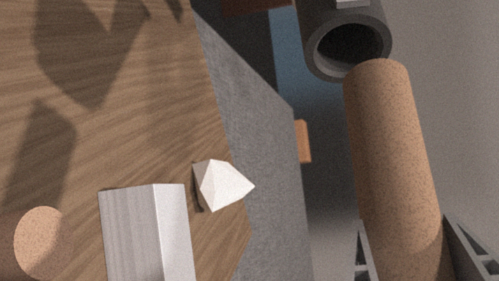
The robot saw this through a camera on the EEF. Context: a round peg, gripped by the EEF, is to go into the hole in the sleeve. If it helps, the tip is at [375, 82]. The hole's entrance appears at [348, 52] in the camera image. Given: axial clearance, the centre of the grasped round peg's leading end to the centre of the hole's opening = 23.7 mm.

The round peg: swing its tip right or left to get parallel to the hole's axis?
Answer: Left
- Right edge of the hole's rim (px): [379, 42]
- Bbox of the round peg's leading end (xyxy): [342, 58, 408, 103]
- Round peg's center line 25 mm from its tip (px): [382, 126]
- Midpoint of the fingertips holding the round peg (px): [401, 232]
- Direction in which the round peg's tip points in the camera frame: [-0.08, -0.88, 0.47]
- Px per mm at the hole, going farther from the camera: 1.5
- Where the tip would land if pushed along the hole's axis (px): [365, 46]
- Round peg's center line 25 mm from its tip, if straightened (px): [386, 125]
